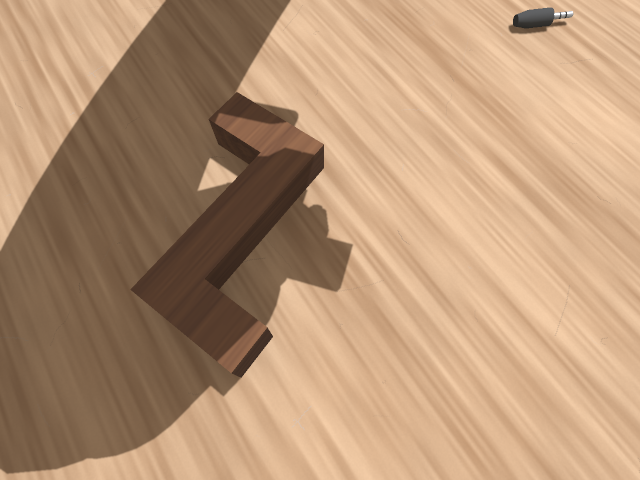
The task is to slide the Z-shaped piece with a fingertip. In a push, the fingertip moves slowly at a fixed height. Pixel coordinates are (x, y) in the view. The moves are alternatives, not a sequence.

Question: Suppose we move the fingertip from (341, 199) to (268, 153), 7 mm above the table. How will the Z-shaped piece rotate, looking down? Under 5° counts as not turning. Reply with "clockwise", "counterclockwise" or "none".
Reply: counterclockwise

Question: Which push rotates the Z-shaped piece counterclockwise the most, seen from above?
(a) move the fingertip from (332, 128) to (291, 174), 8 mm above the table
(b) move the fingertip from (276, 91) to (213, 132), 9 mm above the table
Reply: (b)

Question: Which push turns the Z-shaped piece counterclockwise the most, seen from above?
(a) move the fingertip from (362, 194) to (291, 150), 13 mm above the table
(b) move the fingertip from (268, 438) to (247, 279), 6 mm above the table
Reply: (a)
